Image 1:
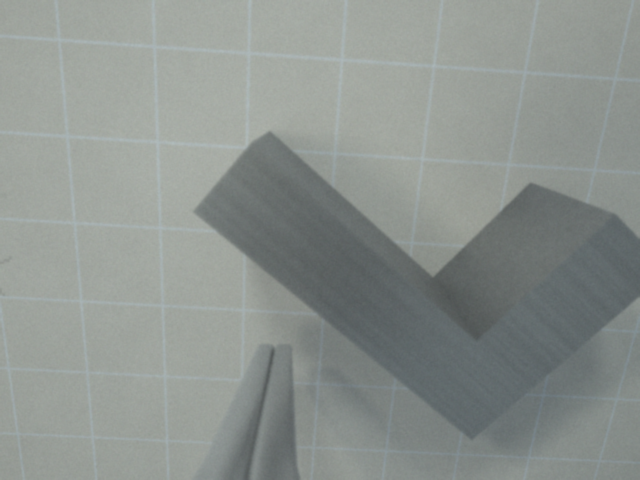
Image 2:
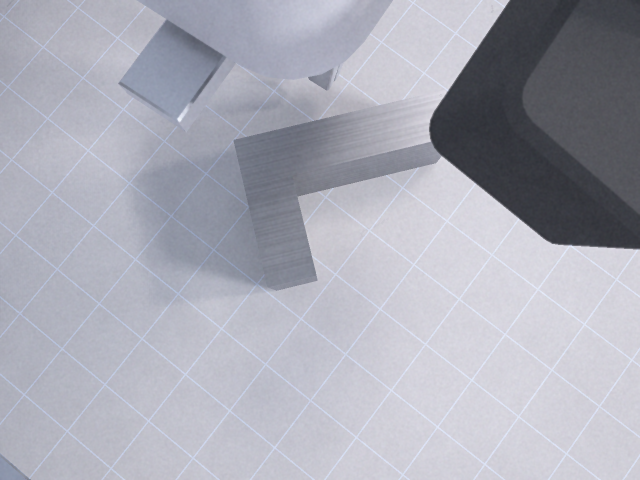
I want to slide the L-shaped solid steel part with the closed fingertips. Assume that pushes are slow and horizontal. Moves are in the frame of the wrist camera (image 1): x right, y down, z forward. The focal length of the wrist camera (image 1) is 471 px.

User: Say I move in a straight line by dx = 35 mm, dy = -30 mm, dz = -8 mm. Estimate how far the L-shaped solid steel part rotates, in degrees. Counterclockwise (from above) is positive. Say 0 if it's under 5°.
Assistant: -29

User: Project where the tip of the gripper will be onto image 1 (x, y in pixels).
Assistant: (431, 228)

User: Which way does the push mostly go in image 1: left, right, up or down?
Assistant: right

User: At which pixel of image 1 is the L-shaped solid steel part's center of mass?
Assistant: (416, 274)

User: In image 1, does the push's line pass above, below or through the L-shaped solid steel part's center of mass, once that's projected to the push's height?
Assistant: Above it

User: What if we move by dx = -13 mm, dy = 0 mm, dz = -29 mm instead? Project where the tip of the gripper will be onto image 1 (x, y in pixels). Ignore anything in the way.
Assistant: (187, 398)

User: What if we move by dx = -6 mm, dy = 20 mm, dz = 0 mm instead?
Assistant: (247, 442)

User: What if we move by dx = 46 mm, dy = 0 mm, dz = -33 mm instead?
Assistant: (531, 406)
